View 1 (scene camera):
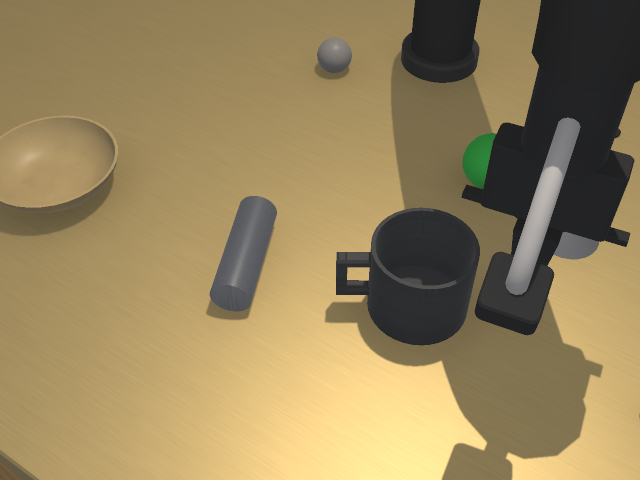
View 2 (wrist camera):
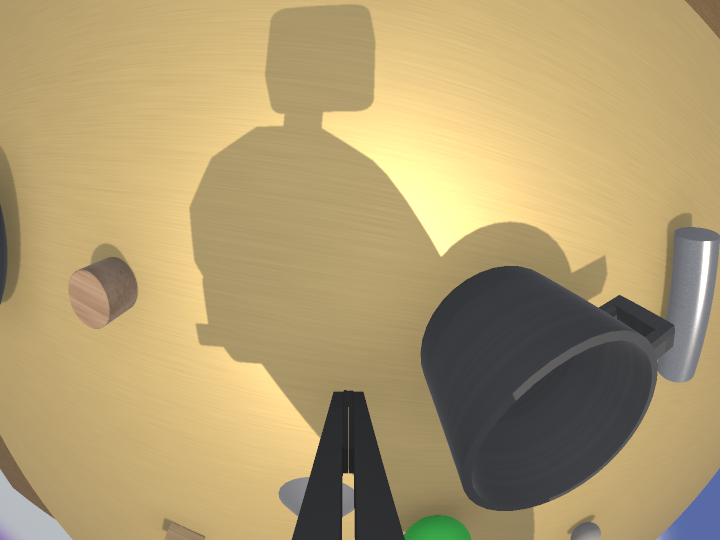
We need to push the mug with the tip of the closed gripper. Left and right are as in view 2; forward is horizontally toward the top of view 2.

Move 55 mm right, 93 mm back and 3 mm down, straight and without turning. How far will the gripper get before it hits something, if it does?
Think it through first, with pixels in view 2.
Path of the gripper's tip: (348, 403) to (431, 495)
Height above the table: 12 mm to 10 mm
Nothing is in the way.
Answer: All the way
